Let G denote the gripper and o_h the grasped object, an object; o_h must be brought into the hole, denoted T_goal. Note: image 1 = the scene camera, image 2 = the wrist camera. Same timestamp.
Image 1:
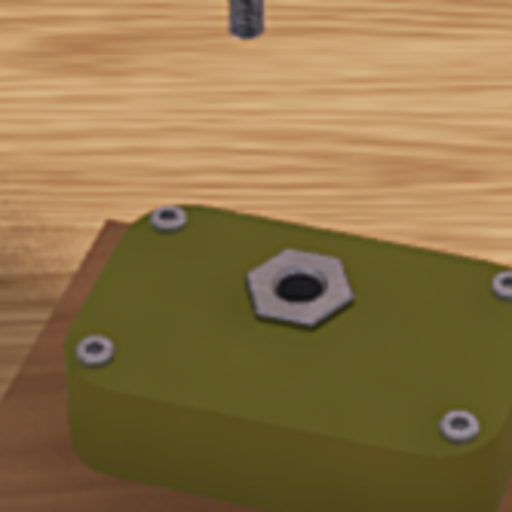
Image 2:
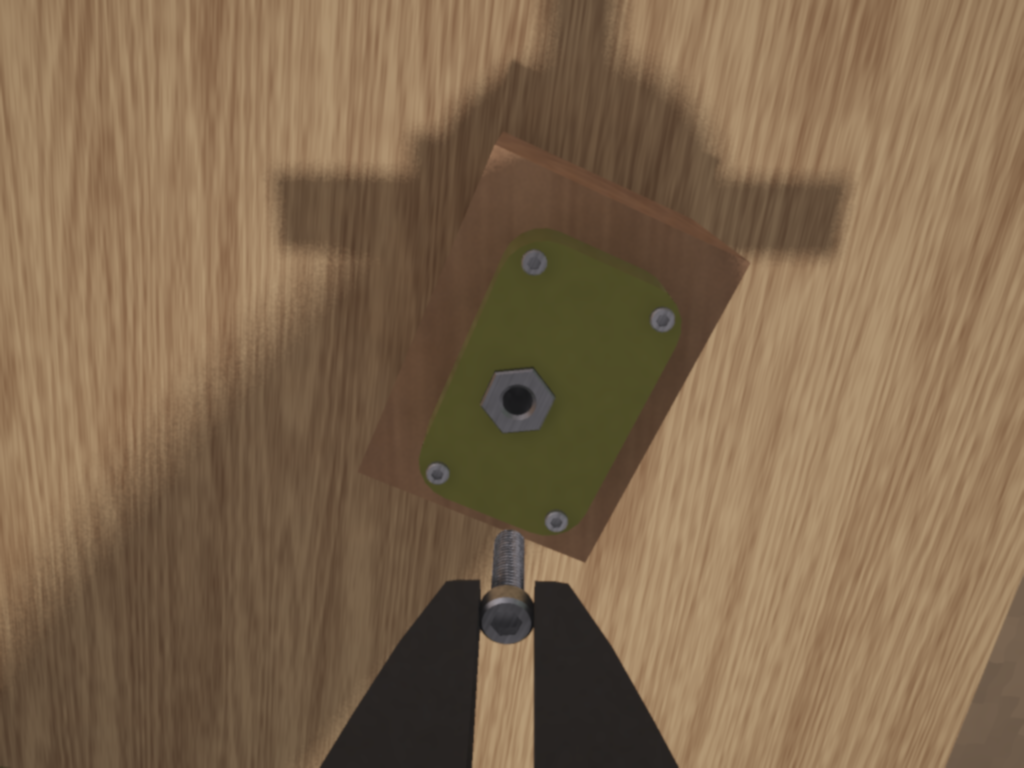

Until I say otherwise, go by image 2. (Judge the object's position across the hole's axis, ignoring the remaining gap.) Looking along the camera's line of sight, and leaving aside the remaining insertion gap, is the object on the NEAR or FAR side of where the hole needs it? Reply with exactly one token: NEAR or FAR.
FAR
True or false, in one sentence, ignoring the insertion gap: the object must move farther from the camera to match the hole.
False, it must not move farther from the camera.
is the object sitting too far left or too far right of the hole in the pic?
too far left
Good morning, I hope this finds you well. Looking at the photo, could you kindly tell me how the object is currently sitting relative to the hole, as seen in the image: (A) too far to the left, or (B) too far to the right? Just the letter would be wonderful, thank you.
A
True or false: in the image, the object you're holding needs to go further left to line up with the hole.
False
